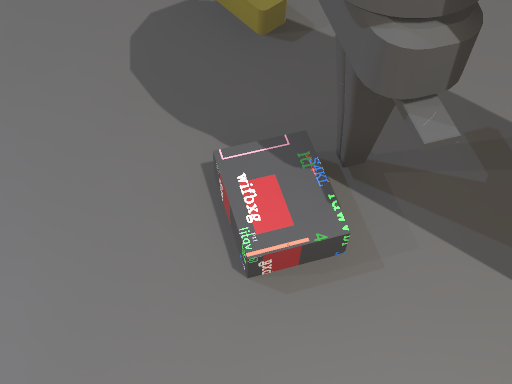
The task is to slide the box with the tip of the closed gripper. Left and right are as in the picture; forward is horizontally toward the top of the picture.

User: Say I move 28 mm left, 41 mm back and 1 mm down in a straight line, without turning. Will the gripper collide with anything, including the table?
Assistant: Yes.
